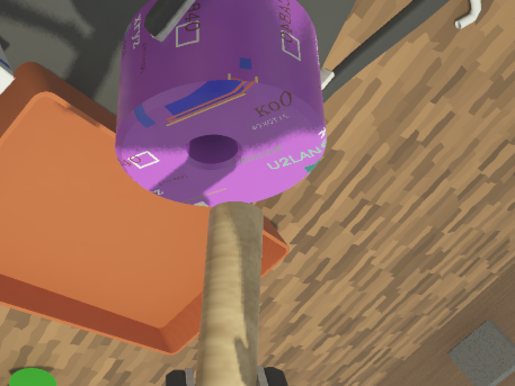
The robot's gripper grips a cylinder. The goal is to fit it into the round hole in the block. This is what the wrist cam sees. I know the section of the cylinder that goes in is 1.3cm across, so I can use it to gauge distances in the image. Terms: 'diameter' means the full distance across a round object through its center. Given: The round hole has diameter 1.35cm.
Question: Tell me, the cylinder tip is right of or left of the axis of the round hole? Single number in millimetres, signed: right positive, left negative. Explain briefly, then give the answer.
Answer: Leading end at (236,214), round hole at (212,153)
Gap along the axis ≈ 20.9 mm
Pushed straight in, it lands at (234,143)
Its miss has a component of 22.1 px right
Scale that way ≈ 3.89 px/mm
Offset = 22.1 / 3.89 = 5.7 mm
Answer: +5.7

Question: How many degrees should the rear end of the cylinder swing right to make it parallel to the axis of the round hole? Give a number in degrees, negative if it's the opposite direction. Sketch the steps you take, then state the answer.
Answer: Leading end at (236,214)
30 mm back along its center line: (228,333)
If it were straight, that would be at (239,333)
The difference has a component of 10.4 px left
At about 4.54 px/mm, that's 10.4 / 4.54 = 2.3 mm
Its rear end leans asin(2.3 / 30) = 4° that way, so its leading end points right
Answer: +4

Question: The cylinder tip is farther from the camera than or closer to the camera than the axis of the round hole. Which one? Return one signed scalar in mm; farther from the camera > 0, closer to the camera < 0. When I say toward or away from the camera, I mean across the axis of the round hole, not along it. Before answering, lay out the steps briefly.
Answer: Leading end at (236,214), round hole at (212,153)
Gap along the axis ≈ 20.9 mm
Pushed straight in, it lands at (234,143)
Its miss has a component of 9.1 px closer to the camera
Scale that way ≈ 2.28 px/mm
Offset = 9.1 / 2.28 = 4.0 mm
Answer: -4.0

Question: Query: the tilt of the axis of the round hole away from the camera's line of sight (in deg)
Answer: 55°

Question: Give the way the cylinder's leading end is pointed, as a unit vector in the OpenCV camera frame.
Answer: [0.10, -0.92, 0.38]
